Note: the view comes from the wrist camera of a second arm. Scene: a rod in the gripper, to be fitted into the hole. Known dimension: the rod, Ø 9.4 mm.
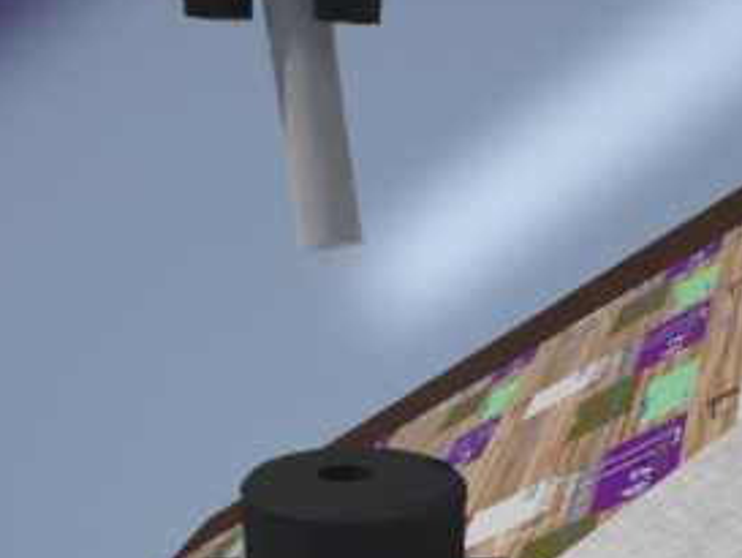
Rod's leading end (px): (332, 246)
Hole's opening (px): (346, 473)
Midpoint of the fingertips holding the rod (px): (282, 20)
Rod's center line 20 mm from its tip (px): (310, 100)
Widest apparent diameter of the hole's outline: 60 px
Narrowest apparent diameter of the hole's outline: 18 px

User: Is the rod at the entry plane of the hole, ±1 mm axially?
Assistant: No
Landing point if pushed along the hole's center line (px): (338, 462)

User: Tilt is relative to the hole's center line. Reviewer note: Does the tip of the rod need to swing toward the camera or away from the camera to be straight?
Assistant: The tip needs to swing 7.5° away from the camera.

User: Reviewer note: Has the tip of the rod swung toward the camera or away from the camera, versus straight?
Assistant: The tip has swung 7.5° toward the camera.

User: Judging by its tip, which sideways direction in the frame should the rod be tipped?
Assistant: Left

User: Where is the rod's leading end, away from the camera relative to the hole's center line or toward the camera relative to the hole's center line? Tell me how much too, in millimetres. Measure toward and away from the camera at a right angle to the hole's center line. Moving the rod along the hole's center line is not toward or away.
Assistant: 5.9 mm away

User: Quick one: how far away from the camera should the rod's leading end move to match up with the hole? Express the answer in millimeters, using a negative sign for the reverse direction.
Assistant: -5.9

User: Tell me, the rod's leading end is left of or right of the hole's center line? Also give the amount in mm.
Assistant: 1.3 mm left

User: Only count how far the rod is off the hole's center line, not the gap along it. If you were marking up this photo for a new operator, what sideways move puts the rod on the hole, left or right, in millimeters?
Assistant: Right, 1.3 mm
